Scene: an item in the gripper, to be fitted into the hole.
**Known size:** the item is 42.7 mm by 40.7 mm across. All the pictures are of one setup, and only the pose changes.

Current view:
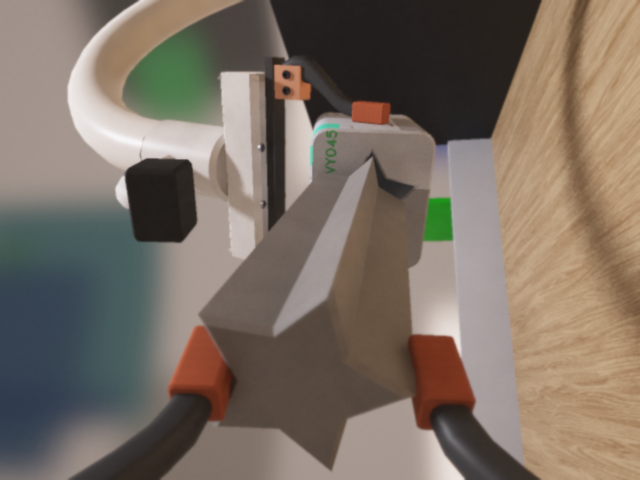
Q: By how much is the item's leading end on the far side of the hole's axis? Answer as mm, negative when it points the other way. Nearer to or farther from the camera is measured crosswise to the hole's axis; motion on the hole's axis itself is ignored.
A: -1.8
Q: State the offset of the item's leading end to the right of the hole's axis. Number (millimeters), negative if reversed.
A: -5.4
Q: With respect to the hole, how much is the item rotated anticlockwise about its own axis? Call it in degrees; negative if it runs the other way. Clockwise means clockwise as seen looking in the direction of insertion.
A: -16
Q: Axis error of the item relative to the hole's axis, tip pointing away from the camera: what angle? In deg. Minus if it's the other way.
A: +5
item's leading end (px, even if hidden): (357, 200)

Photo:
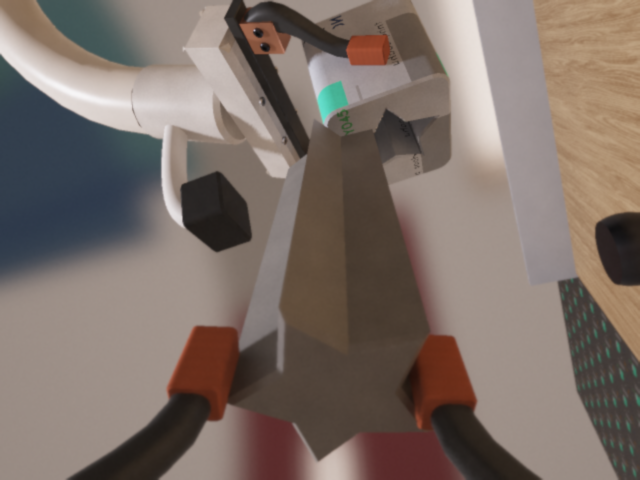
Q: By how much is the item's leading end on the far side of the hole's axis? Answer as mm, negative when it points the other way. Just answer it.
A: -15.3
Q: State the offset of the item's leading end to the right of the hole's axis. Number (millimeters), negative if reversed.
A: -29.1
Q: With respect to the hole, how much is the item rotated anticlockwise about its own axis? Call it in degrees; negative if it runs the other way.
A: +7
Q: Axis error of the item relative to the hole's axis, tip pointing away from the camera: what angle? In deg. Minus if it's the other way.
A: +34
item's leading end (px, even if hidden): (335, 161)

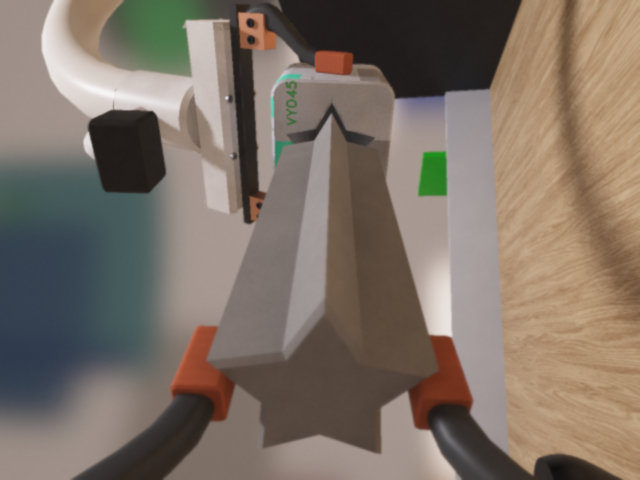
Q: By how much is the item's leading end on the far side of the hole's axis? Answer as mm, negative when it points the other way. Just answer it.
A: 0.0
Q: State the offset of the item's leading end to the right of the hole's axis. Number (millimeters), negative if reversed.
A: 0.0
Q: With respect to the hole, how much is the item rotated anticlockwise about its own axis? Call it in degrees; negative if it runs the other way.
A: 0
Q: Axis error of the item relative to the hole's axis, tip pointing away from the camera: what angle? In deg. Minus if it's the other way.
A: 0
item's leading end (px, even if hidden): (329, 161)

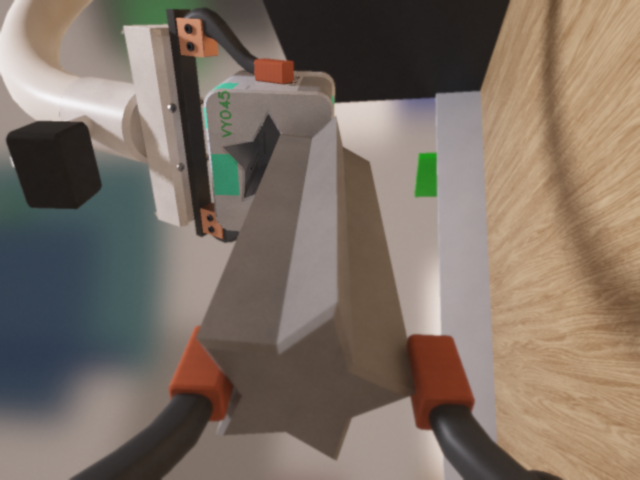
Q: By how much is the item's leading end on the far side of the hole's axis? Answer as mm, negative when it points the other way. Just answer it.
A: -8.5
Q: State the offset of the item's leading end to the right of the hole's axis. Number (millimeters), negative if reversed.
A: +23.1
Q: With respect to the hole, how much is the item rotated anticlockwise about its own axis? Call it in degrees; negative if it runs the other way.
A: -16
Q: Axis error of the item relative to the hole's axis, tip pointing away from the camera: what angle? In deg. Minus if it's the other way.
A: 0
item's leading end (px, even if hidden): (321, 161)

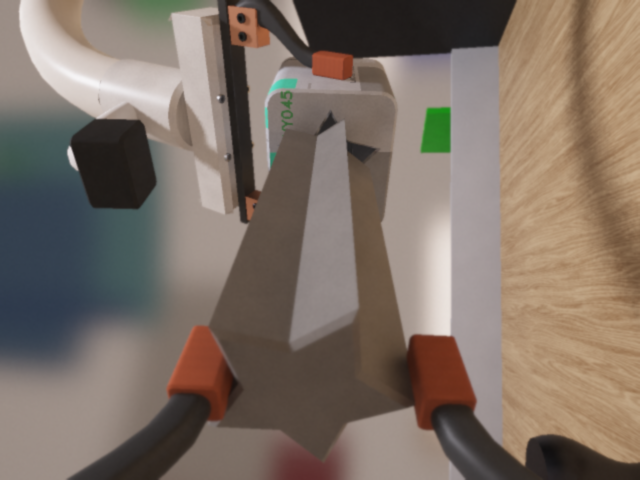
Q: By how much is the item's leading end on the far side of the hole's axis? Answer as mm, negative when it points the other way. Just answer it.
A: -1.4
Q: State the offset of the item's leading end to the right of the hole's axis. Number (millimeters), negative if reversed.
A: -3.0
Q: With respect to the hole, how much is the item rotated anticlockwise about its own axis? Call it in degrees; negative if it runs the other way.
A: -24
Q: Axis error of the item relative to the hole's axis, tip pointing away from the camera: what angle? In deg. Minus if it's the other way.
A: +6
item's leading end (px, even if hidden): (322, 161)
